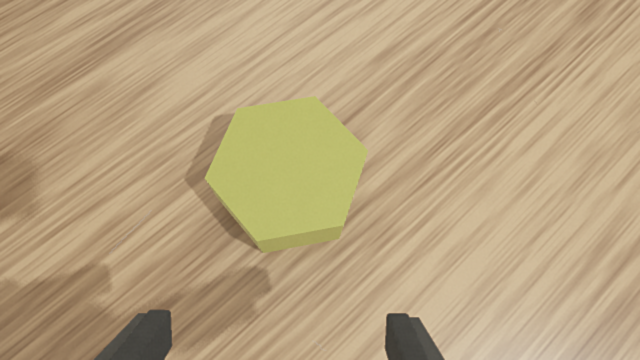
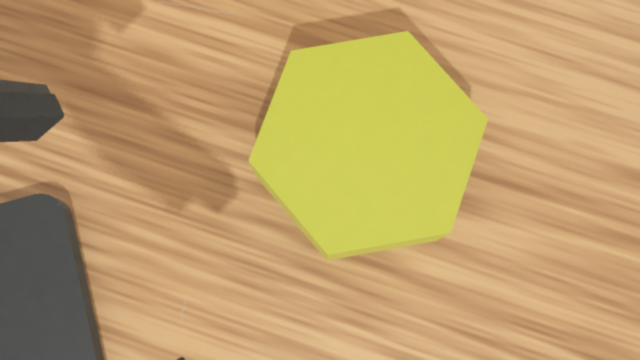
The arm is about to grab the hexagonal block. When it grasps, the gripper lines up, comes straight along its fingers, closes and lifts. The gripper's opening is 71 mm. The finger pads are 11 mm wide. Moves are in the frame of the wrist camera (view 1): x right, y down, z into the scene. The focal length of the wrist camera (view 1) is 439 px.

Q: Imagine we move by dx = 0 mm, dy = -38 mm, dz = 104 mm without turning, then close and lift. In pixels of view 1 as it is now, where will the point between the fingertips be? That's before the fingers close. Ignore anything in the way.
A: (295, 201)

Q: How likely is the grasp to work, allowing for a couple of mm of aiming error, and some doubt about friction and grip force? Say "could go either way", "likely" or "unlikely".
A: unlikely
